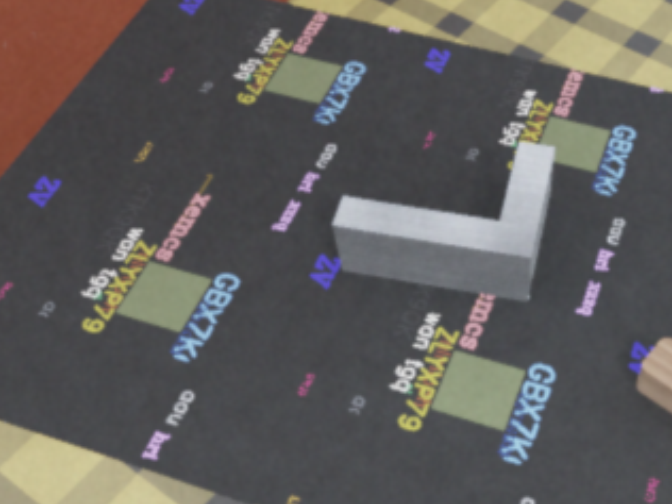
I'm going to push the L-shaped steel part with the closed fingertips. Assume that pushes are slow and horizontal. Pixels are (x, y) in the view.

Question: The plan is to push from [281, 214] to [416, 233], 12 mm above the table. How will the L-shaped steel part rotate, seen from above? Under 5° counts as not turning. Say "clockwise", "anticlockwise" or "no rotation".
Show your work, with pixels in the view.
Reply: In the view, it goes mostly right.
The center of mass is at [469, 234]. Projected to the push's height, it's at [469, 241].
The push's line passes through the center of mass.
Pushing right, through the center of mass, slides it with almost no turn.
Answer: no rotation
